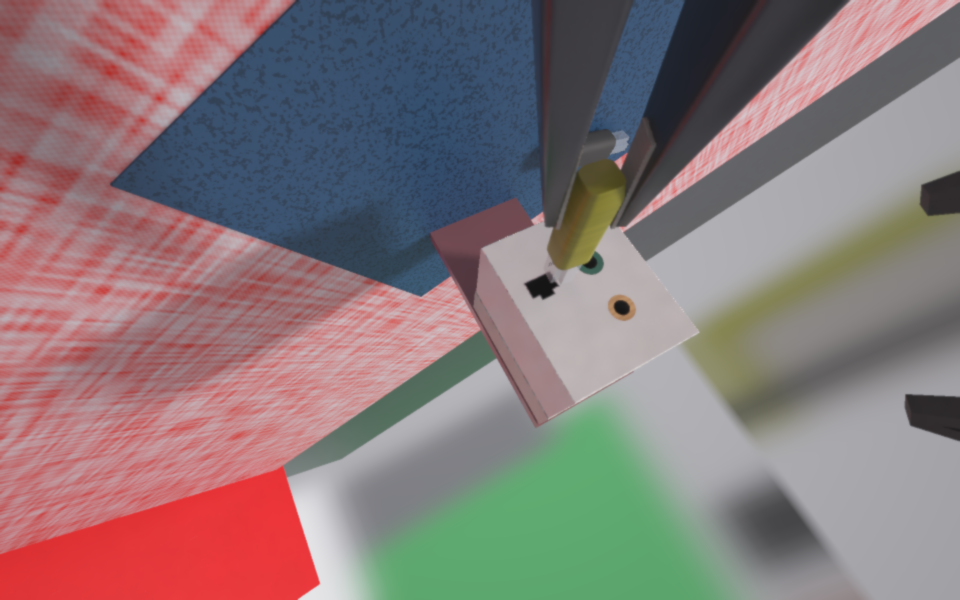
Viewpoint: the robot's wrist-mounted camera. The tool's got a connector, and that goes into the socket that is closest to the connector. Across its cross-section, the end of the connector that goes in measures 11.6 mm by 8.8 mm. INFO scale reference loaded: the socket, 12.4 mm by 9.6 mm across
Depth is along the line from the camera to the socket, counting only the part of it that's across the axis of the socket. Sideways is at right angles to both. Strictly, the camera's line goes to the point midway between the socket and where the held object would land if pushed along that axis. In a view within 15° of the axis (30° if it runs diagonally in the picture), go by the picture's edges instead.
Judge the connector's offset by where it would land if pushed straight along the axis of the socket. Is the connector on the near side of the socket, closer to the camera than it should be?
No
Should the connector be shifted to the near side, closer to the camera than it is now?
Yes
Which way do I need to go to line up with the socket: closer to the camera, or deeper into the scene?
Closer to the camera.
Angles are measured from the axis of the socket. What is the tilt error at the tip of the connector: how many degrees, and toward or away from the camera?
3° away from the camera
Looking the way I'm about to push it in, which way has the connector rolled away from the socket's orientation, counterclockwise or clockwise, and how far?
Clockwise, 7°.
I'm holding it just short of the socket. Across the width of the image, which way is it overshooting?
To the right.
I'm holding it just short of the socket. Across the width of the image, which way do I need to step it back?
To the left.
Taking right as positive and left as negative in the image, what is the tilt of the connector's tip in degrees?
2°
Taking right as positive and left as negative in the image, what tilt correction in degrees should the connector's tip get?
-2°
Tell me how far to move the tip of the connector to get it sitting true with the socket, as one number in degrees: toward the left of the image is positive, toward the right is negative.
2°
